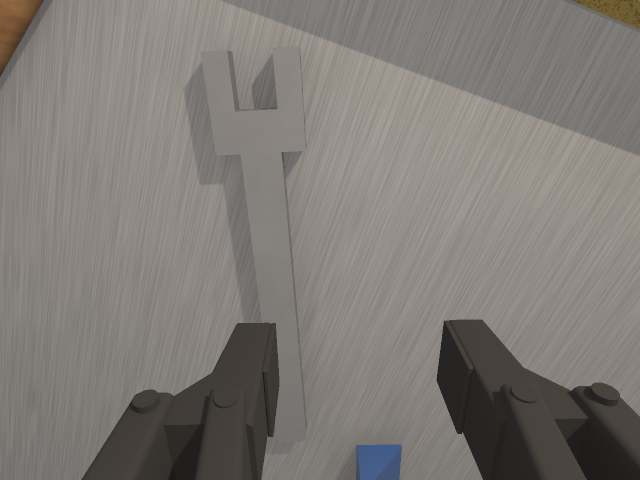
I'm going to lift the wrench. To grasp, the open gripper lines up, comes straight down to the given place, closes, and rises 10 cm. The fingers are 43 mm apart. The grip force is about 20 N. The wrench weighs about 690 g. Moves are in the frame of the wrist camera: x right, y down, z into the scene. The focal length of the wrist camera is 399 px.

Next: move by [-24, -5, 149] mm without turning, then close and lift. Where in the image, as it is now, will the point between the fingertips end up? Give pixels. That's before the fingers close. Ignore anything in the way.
[299, 279]

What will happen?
A finger hits the wrench on the way in.
